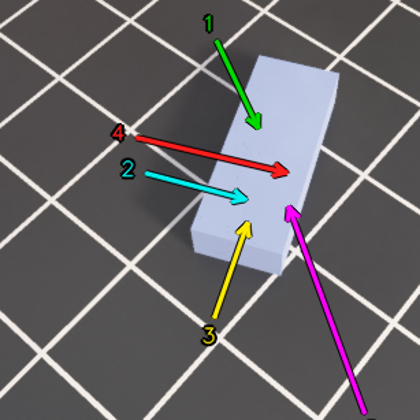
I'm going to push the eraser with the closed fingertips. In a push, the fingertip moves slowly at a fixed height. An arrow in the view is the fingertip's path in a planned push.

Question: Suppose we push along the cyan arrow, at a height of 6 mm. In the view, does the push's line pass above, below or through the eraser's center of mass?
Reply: Below it

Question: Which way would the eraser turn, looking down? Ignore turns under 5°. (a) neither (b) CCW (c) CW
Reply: b
